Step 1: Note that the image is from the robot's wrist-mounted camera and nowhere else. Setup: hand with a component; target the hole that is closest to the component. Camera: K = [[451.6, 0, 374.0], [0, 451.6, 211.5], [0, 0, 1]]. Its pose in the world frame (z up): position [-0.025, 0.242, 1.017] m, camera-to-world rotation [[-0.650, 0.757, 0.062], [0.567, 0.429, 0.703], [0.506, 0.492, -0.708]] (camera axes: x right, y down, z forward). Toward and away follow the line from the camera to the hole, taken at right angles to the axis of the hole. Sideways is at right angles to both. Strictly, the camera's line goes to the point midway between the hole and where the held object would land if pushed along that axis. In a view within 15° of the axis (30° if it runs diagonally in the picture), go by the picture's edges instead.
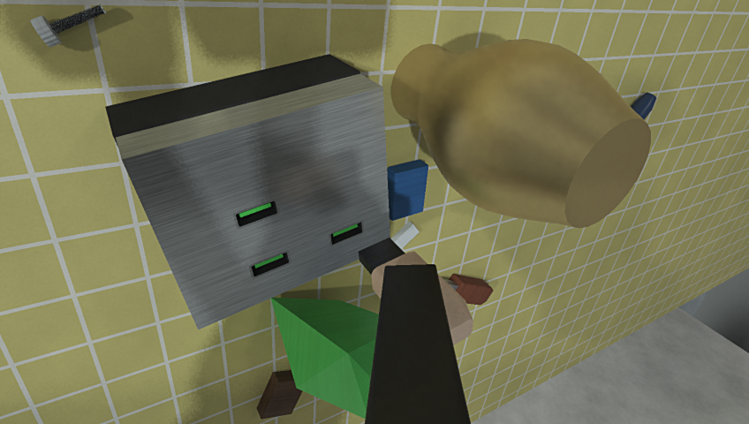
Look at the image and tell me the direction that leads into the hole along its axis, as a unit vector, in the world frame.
[0.00, 0.00, -1.00]
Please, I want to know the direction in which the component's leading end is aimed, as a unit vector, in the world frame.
[0.00, 0.00, -1.00]
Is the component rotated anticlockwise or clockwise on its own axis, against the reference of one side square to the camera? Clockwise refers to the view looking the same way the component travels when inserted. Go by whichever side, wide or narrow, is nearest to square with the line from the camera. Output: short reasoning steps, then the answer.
Across its leading end, its midline runs from (358, 256) to (389, 241)
Square to the camera, that would run from (360, 261) to (387, 236)
So it's rolled about 27° clockwise
Final answer: clockwise
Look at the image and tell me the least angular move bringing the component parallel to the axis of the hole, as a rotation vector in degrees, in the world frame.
[0, 0, 0]
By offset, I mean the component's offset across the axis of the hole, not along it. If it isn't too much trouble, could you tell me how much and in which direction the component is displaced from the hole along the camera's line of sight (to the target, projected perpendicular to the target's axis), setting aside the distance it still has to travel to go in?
1.0 mm toward the camera
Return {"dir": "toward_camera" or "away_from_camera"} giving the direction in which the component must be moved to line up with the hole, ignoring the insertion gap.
{"dir": "away_from_camera"}
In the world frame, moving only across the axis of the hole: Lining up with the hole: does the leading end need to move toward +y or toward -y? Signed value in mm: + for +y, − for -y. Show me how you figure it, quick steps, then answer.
Move to the right ≈ -3.4 mm, along [-0.98, 0.18, 0.00]
Move further from the camera ≈ 1.0 mm, along [0.18, 0.98, 0.00]
y: -3.4 × 0.18 + 1.0 × 0.98 = 0.4 mm
Final answer: +0.4
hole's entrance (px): (346, 233)
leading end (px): (374, 248)
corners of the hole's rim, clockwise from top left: (330, 234), (361, 221), (362, 232), (331, 244)
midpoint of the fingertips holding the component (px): (411, 288)
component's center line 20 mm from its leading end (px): (408, 285)
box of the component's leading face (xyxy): [357, 236, 390, 261]
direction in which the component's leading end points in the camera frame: [-0.51, -0.49, 0.71]
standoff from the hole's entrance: 15.0 mm
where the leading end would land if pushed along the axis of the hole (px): (352, 225)
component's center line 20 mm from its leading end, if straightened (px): (408, 285)
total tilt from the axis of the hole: 0°
